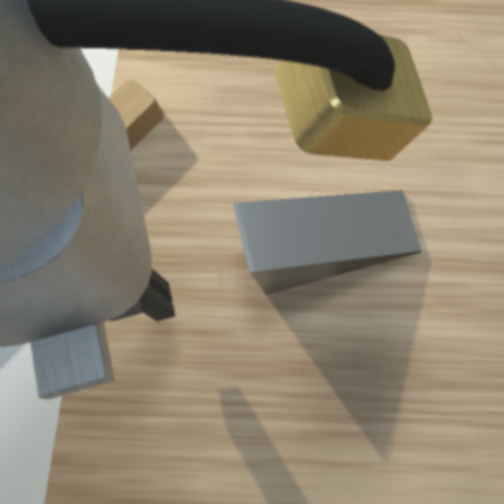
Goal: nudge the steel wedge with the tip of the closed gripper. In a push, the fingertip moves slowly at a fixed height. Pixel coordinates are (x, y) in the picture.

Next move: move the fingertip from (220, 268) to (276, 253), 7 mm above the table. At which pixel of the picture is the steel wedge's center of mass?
(310, 239)

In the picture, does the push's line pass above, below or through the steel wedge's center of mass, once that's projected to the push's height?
Through it

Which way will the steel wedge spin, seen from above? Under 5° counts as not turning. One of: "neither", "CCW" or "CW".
neither
